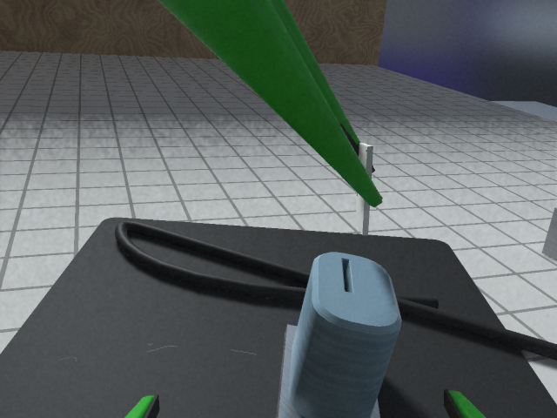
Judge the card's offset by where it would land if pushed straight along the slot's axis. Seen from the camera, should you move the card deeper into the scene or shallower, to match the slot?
Shallower

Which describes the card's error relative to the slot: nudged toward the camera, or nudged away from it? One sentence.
It's nudged away from the camera.

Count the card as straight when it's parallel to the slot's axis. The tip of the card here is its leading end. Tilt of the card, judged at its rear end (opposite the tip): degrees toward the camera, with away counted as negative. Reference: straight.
-10.3°

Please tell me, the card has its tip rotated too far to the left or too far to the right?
Too far to the right.

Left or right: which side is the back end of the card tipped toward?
Left

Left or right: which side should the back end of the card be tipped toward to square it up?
Right
